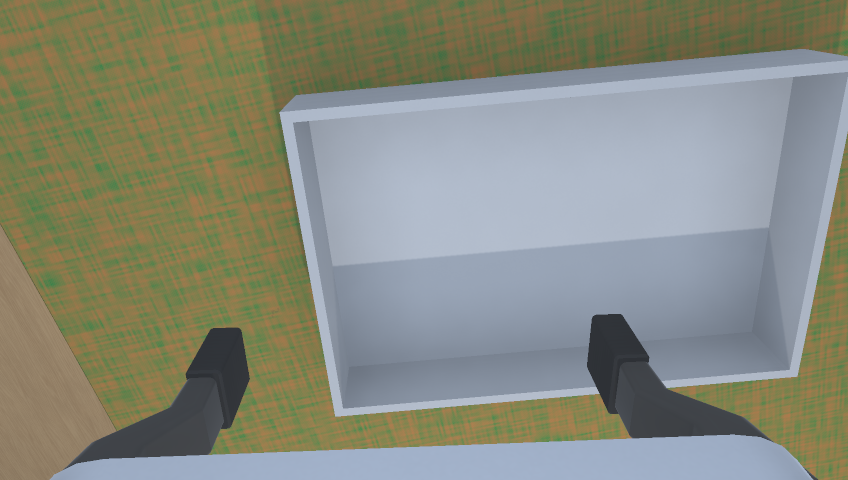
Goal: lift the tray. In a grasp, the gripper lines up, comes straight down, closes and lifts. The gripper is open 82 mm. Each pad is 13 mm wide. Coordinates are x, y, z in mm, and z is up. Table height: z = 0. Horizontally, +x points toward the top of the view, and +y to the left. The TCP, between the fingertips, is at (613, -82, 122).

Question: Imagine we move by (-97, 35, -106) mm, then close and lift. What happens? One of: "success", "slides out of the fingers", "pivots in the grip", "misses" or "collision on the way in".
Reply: collision on the way in
